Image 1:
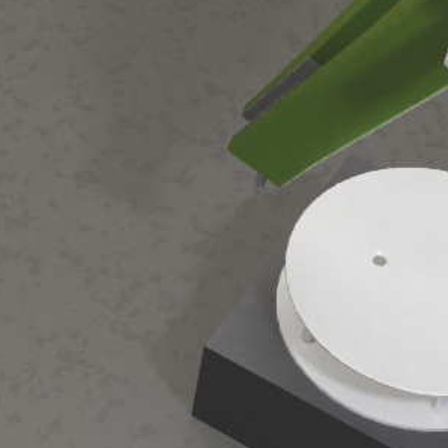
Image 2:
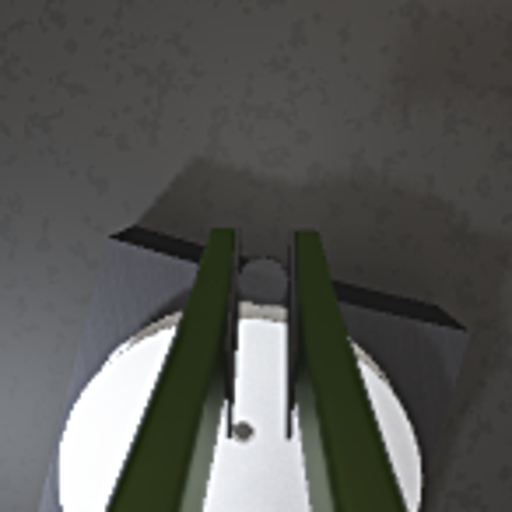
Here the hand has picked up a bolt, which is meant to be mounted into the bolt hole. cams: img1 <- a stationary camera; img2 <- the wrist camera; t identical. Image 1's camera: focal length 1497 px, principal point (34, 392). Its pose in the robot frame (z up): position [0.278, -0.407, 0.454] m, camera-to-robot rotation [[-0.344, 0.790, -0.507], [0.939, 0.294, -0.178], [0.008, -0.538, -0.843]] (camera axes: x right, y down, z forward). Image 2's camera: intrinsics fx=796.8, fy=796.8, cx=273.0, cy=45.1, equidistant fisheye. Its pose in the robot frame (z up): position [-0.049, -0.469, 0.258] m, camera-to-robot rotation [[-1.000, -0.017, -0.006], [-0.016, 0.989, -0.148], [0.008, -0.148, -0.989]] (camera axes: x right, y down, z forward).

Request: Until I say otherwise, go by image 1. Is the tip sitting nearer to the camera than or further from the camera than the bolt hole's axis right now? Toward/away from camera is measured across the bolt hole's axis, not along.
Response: further
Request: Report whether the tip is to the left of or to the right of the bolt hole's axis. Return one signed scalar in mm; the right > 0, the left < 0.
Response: -43.8
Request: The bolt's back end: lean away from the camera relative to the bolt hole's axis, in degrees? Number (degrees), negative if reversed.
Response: -3.3
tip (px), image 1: (258, 188)
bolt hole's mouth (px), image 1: (380, 258)
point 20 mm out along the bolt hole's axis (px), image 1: (393, 220)
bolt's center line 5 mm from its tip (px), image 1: (260, 179)
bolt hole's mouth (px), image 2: (243, 432)
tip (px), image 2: (272, 265)
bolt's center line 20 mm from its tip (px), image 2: (267, 275)
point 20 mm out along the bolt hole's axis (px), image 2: (240, 460)
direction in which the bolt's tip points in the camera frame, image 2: [0.05, 0.17, 0.98]
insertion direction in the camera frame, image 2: [-0.01, 0.15, 0.99]
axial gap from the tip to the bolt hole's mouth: 10.0 mm
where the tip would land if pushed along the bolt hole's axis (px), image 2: (271, 260)
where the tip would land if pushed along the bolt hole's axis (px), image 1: (254, 208)
